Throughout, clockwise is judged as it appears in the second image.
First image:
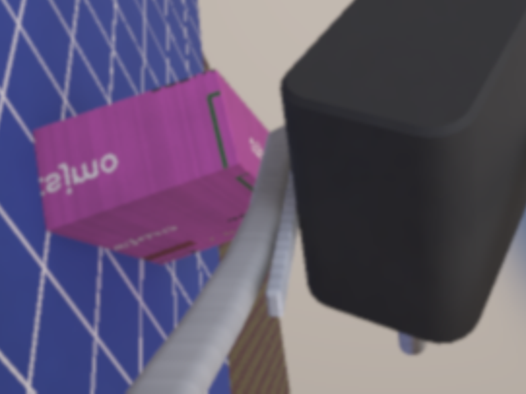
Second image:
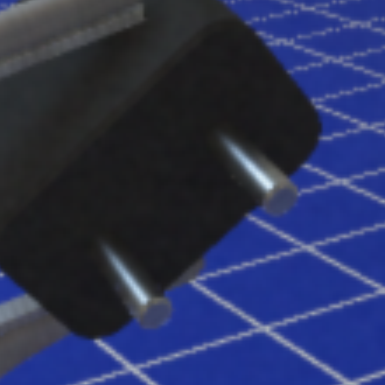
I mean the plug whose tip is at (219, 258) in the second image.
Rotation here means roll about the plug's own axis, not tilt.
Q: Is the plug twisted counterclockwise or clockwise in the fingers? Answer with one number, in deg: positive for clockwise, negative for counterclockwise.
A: -23
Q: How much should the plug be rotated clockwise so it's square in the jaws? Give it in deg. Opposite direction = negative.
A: 23
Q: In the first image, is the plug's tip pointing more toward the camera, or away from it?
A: away
